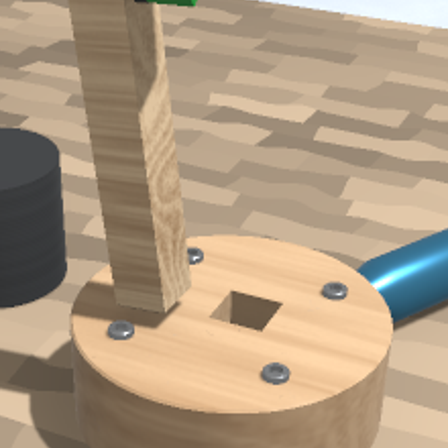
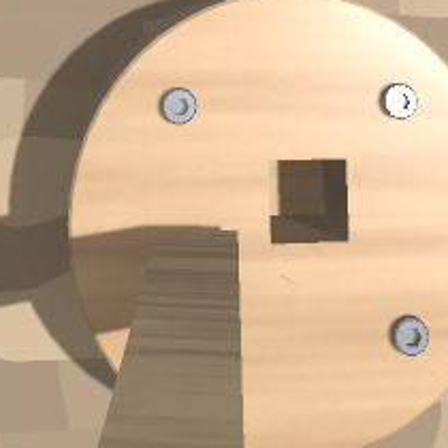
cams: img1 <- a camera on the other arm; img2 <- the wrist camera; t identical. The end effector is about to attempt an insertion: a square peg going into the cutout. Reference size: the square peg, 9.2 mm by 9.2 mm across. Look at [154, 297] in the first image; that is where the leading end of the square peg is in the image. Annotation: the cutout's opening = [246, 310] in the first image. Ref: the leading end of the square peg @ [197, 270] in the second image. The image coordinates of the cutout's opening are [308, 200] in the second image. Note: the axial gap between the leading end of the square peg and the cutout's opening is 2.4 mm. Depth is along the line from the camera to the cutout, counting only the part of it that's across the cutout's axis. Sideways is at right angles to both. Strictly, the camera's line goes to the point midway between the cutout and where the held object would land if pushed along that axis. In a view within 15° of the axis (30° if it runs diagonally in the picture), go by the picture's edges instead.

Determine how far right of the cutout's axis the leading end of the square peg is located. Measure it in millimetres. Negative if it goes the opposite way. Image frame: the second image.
-15

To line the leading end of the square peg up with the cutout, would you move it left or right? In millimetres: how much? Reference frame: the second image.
right, 15 mm

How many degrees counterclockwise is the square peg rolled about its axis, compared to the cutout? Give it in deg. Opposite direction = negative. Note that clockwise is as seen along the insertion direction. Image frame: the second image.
-2
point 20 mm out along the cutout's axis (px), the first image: [251, 202]
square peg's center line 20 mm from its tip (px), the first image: [139, 186]
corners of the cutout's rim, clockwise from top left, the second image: [268, 160], [346, 158], [349, 241], [270, 244]
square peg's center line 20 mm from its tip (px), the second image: [190, 333]
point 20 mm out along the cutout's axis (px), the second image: [347, 244]
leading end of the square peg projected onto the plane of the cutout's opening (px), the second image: [195, 264]
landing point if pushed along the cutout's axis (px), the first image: [154, 310]
